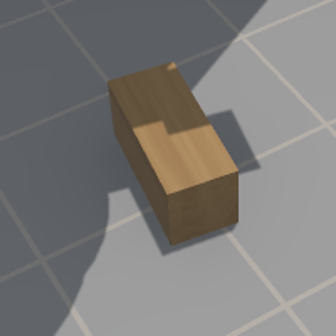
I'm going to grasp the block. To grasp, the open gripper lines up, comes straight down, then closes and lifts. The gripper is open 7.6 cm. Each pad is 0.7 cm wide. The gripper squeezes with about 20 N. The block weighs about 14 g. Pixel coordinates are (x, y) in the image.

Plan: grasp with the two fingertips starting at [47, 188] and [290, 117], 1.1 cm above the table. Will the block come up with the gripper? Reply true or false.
true
